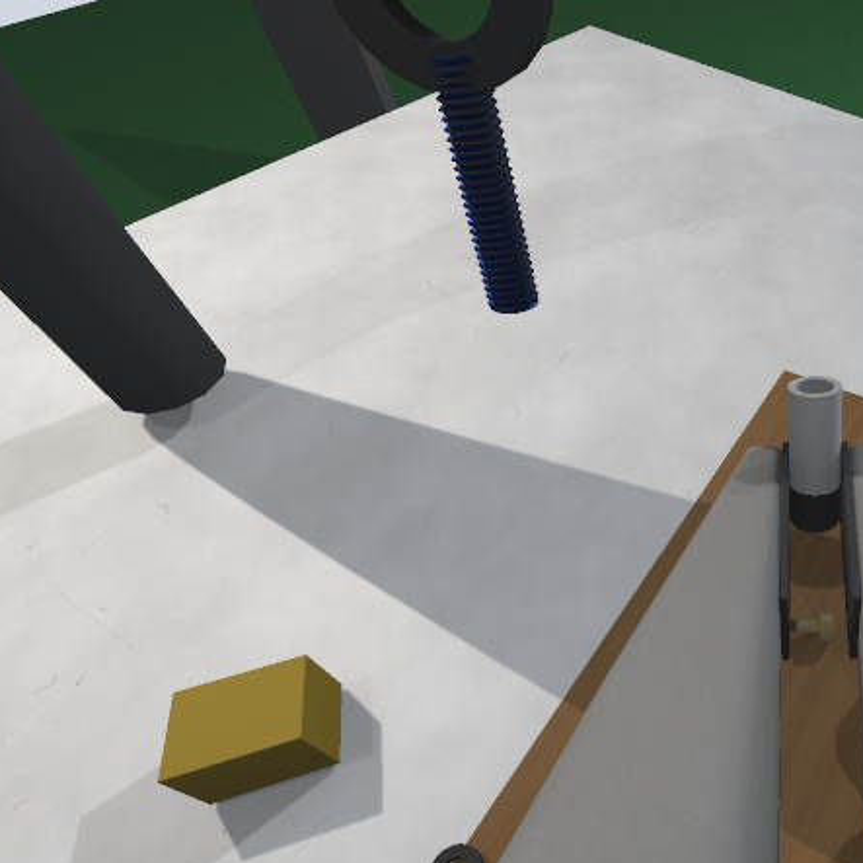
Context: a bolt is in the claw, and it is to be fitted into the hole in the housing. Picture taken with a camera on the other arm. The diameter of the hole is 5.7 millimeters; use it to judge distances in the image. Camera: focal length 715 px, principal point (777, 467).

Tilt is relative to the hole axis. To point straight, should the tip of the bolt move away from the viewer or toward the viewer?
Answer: toward
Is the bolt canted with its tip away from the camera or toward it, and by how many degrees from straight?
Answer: Tip away from the camera, 8°
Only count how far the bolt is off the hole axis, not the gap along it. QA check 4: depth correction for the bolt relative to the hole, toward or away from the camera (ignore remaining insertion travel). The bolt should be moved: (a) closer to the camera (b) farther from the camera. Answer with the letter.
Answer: b
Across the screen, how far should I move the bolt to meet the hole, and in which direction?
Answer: 34.9 mm to the right
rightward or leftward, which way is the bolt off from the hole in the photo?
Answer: leftward
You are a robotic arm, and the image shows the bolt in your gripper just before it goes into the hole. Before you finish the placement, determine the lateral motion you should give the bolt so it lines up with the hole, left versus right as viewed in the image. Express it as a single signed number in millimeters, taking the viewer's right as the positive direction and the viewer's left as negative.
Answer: +34.9 mm
